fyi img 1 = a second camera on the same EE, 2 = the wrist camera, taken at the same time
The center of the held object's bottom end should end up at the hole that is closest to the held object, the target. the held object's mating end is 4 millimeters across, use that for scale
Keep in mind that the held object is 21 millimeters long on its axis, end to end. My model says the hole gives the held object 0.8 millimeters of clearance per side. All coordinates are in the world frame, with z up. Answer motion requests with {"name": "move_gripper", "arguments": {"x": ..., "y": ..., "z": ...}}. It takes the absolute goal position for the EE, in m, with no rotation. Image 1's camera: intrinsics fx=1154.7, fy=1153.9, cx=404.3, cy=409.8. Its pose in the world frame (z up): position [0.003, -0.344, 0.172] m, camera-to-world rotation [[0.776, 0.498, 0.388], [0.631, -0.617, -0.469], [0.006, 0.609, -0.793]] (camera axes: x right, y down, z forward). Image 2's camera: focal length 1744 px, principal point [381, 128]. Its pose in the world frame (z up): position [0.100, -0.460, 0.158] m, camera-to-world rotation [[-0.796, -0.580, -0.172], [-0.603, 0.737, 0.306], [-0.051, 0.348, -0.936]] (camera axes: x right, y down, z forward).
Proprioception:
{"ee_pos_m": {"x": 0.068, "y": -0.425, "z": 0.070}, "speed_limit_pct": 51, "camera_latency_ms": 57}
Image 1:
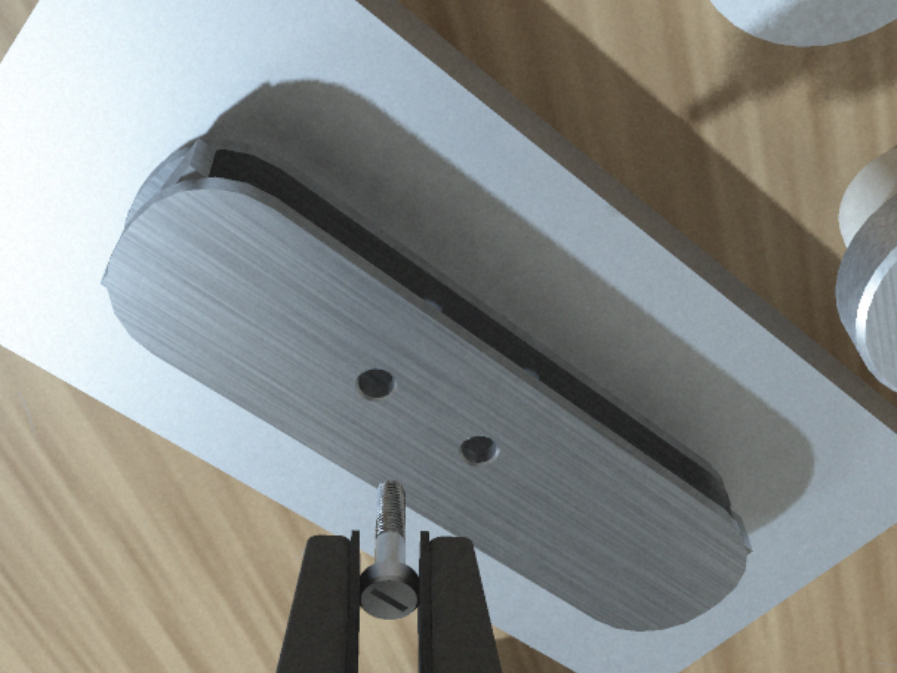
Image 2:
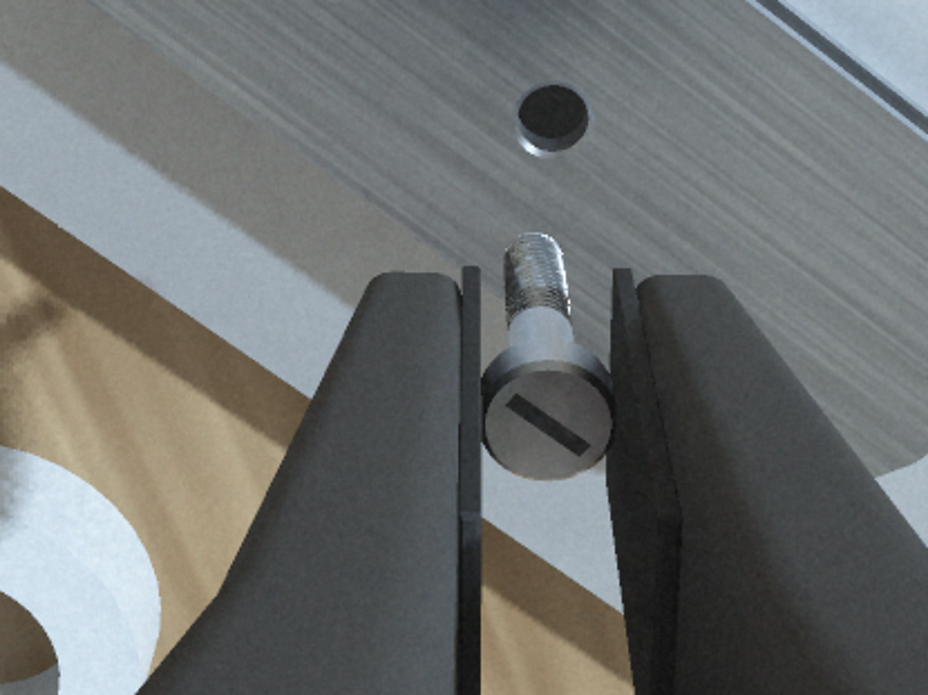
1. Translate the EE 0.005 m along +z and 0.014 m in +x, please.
{"name": "move_gripper", "arguments": {"x": 0.082, "y": -0.425, "z": 0.075}}

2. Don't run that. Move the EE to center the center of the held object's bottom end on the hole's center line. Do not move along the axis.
{"name": "move_gripper", "arguments": {"x": 0.066, "y": -0.427, "z": 0.070}}
